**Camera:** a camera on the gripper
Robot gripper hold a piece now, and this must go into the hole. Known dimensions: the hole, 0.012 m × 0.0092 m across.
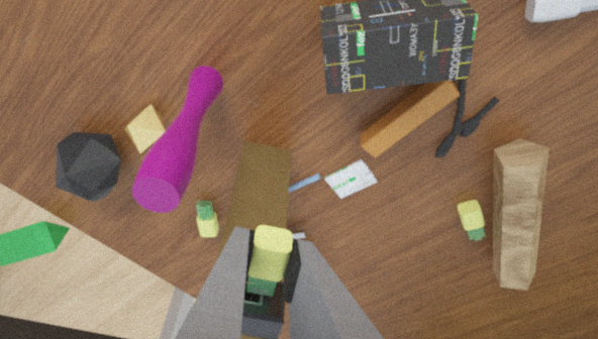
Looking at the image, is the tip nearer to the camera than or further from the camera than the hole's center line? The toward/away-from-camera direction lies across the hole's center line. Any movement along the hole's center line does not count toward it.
further
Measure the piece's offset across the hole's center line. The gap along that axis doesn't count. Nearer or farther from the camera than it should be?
farther
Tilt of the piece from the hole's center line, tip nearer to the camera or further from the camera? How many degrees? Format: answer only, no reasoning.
0 degrees
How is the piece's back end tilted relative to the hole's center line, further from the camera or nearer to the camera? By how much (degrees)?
0 degrees
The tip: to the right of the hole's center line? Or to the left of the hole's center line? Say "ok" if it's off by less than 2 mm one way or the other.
right
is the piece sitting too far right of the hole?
yes
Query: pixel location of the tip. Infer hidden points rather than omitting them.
(260, 288)
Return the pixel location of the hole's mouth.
(247, 294)
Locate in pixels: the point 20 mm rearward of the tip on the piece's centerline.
(267, 260)
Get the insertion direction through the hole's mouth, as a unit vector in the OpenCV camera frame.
[-0.19, 0.74, 0.65]
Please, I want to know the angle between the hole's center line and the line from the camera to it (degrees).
34
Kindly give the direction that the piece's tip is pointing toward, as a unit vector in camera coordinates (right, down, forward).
[-0.17, 0.74, 0.65]
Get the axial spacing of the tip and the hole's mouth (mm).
2.5
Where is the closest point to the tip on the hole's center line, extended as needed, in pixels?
(248, 291)
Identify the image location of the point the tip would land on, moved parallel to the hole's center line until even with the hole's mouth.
(259, 291)
